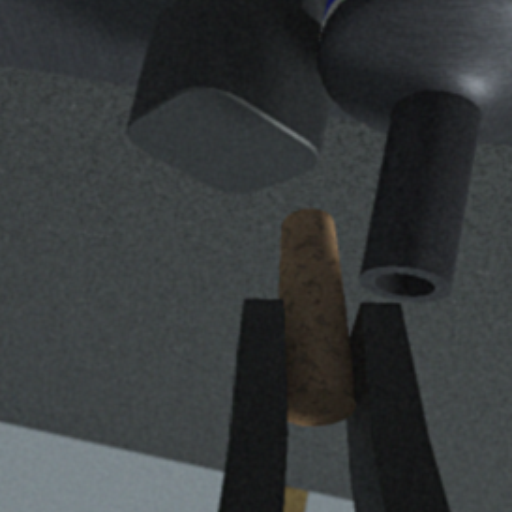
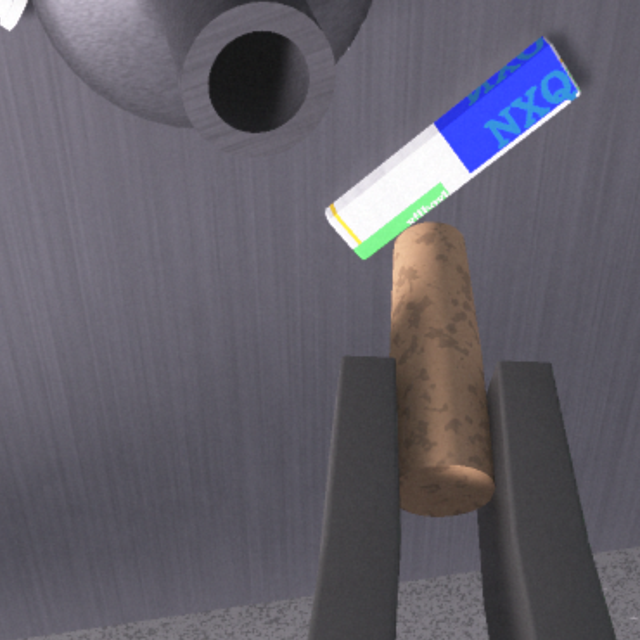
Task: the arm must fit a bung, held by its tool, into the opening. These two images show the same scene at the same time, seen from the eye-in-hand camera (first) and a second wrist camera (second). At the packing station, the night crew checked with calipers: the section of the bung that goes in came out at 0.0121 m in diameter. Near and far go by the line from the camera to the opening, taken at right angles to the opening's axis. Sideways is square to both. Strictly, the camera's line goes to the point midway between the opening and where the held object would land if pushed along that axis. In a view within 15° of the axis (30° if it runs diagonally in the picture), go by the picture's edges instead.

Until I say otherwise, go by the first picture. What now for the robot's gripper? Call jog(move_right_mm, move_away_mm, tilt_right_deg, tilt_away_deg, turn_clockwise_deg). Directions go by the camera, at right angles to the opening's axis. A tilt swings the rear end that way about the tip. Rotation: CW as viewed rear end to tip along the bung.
jog(21.1, 26.4, -12, 17, 0)
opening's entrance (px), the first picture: (404, 285)
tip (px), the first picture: (307, 226)
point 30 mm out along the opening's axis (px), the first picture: (379, 418)
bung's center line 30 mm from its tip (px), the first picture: (314, 359)
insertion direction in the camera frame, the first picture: [0.22, -0.96, 0.17]
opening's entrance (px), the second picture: (258, 83)
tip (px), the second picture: (429, 246)
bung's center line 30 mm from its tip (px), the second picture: (438, 426)
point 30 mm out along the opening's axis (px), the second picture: (303, 197)
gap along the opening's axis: 1.9 mm
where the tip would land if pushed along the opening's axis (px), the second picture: (425, 240)
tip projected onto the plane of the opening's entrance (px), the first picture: (309, 217)
